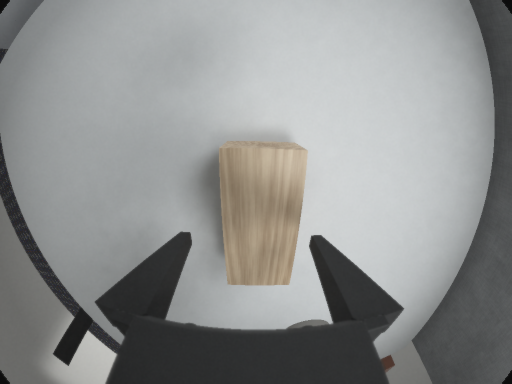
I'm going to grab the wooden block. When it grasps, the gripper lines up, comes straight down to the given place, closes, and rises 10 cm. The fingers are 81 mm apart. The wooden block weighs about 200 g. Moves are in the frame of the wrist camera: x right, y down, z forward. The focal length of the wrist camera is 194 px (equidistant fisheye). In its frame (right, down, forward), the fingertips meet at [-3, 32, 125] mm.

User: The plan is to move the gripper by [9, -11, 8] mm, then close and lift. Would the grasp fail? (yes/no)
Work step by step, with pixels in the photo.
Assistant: Open fingertips: [205, 220] and [319, 222]
Their height above the table: 54 mm
Way in: clear.
Between the pads: nothing. They close 10 mm short of it.
Answer: yes

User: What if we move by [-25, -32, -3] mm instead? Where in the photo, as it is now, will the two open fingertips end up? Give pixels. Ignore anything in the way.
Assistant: [155, 190] and [274, 193]

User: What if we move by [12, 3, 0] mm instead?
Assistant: [208, 242] and [326, 243]

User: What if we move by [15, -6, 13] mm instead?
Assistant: [216, 226] and [324, 227]
